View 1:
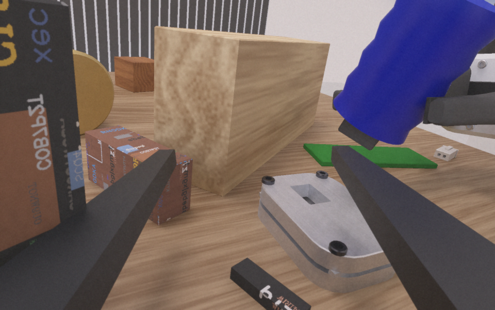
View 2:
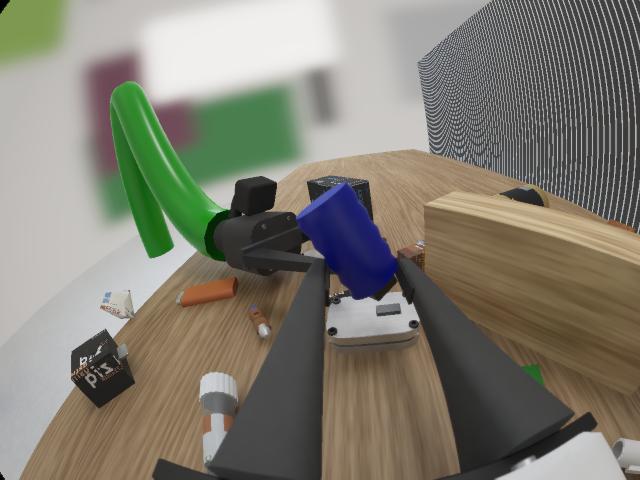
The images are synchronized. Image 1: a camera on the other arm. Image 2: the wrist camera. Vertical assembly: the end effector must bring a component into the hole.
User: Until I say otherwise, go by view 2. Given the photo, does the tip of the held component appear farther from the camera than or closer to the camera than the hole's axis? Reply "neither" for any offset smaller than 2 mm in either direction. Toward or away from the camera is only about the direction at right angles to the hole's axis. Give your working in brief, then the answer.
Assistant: View 2: lower end at (382, 289), hole at (388, 309)
View 1: lower end at (357, 135), hole at (310, 193)
Let g be the gap along the axis, d the offset away from view 2's camera, and s the offset to the right in view 2
s ≈ -2.7 mm
In view 2 it looks 11.9 mm out along the axis: 0.76 g + 0.65 d + 0.01 s = 11.9
In view 1 it looks 30.0 mm out along the axis: 0.89 g - 0.28 d + 0.35 s = 30.0
Solving: g = 29.6 mm, d = -16.3 mm
So: Closer

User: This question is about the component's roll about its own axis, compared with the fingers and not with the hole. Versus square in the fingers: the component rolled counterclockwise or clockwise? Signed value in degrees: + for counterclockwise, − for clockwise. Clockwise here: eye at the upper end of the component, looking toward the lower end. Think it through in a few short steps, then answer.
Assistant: Across its lower end, its midline runs from (373, 299) to (391, 279)
Square in the fingers, that would run from (370, 296) to (394, 282)
So it's rolled about 30° counterclockwise
So: 30

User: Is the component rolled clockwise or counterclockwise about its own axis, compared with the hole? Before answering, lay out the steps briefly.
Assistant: Across its lower end, its midline runs from (373, 299) to (391, 279)
Matched to the hole, that would run from (370, 295) to (395, 283)
So it's rolled about 37° counterclockwise
So: Counterclockwise

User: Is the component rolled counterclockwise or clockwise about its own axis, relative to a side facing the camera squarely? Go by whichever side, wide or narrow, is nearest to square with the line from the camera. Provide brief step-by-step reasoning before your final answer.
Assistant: Across its lower end, its midline runs from (373, 299) to (391, 279)
Square to the camera, that would run from (371, 297) to (394, 281)
So it's rolled about 21° counterclockwise
So: Counterclockwise

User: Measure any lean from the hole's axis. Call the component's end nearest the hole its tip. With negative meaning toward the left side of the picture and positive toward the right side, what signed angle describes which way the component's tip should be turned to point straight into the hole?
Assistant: -24°

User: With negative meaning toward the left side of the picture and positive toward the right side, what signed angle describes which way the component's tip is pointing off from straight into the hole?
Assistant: +24°

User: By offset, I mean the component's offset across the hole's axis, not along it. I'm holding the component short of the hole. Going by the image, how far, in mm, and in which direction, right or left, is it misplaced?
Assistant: 2.7 mm, left
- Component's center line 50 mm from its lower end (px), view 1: (435, 27)
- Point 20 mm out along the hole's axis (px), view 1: (318, 154)
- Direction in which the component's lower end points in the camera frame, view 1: [-0.30, 0.67, 0.68]
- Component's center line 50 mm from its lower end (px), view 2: (334, 218)
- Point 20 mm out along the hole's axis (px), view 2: (387, 286)
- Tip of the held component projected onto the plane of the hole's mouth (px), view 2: (385, 326)
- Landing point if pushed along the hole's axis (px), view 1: (341, 193)
